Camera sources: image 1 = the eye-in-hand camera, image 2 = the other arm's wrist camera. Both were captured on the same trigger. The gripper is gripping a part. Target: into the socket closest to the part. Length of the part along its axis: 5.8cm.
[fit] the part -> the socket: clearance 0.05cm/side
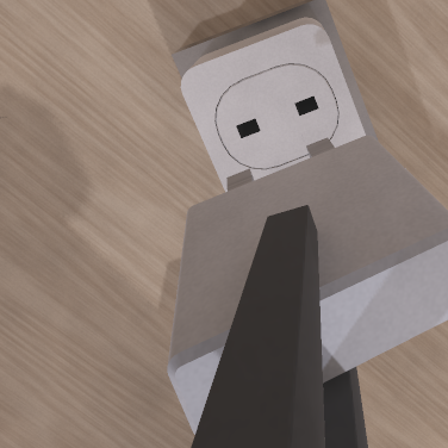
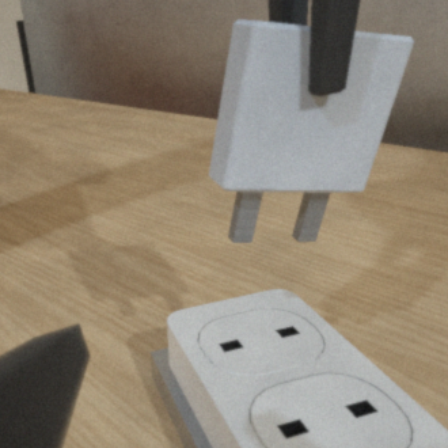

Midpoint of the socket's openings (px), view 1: (277,117)
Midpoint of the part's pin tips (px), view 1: (280,163)
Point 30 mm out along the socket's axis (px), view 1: (275,152)
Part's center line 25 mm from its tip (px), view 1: (297,210)
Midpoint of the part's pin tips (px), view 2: (272,240)
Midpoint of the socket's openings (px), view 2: (259,338)
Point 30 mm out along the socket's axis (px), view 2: (265,263)
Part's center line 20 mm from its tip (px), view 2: (287,177)
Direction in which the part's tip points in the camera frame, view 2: [-0.09, 0.86, 0.50]
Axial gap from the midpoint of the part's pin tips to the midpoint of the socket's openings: 37.9 mm
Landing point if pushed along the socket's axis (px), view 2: (264,337)
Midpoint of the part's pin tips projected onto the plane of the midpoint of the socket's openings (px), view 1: (281,115)
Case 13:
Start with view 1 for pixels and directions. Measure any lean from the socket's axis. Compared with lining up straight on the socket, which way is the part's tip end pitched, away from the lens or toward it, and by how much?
Away from the lens, 2°
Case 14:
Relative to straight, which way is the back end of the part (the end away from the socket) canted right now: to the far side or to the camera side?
Camera side
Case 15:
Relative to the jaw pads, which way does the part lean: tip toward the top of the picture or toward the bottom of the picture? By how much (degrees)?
1° up
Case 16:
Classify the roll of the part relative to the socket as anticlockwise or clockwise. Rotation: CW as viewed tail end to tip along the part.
Clockwise
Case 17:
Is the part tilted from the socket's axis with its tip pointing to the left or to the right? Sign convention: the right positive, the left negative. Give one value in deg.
-9
